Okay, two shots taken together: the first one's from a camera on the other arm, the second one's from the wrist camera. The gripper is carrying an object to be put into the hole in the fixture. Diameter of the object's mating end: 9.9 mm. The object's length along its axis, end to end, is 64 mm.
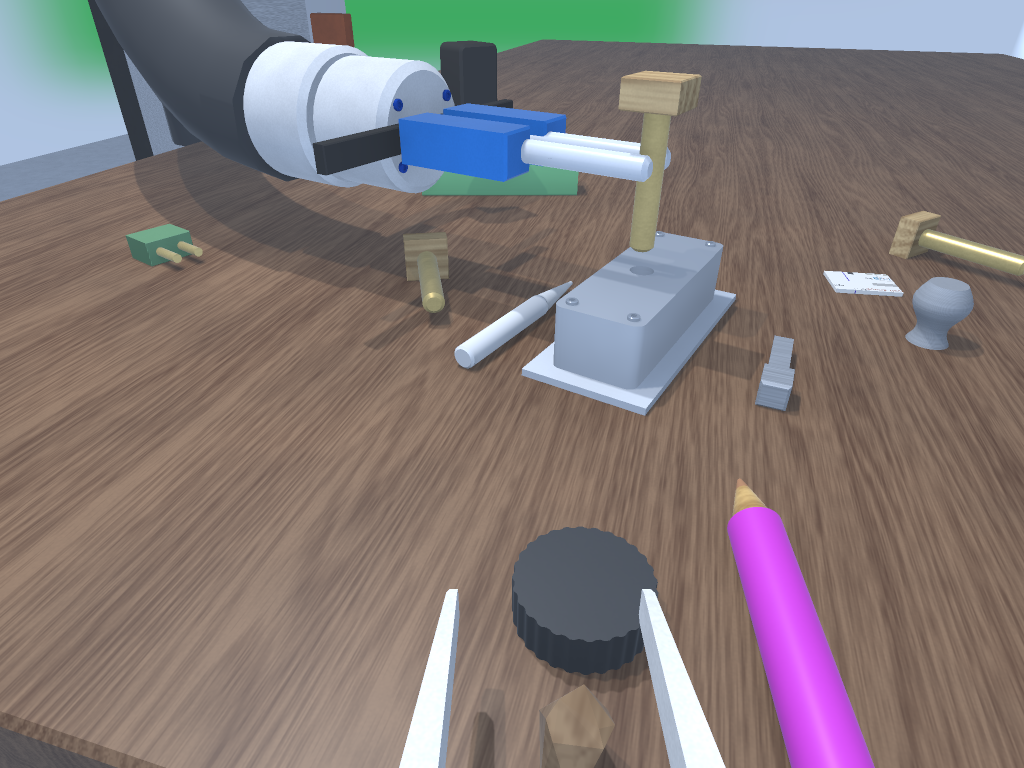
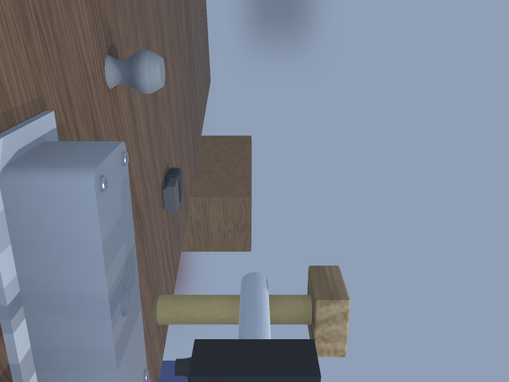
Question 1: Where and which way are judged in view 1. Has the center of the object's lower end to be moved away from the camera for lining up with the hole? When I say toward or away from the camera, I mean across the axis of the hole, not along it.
yes
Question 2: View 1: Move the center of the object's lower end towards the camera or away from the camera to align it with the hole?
away
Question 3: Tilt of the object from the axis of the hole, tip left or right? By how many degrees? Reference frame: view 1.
0°
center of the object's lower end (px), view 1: (641, 249)
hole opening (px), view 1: (641, 270)
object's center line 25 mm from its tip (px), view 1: (648, 187)
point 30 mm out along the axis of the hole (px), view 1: (650, 199)
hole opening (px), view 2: (124, 301)
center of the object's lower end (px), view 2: (154, 309)
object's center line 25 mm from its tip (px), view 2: (228, 309)
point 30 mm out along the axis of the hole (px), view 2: (212, 301)
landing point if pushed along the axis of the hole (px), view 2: (125, 309)
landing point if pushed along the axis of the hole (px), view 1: (638, 272)
